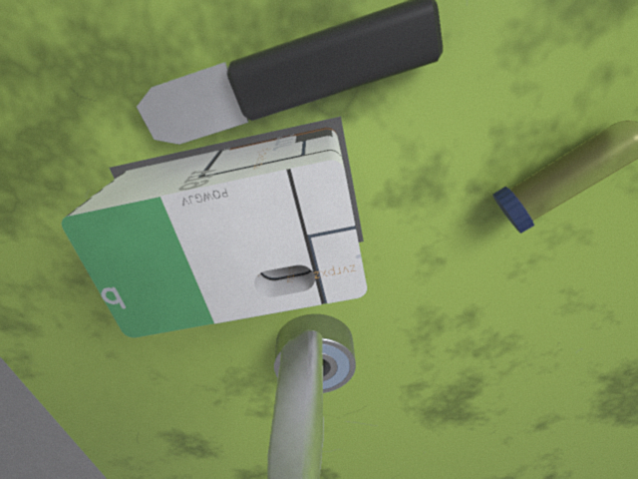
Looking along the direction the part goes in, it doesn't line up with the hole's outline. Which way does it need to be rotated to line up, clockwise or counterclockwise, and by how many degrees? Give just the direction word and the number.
clockwise 24
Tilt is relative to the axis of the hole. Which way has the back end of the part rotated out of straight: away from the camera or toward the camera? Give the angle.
Toward the camera, 3°
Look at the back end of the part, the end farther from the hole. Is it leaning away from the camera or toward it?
Toward it
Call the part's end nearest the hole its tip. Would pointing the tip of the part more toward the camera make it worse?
No
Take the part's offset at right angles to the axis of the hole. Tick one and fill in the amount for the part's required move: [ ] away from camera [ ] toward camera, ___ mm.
Toward camera, 22.4 mm
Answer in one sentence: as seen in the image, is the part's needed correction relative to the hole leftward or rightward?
Its needed correction is leftward.
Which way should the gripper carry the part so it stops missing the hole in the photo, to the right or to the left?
It should carry it to the left.
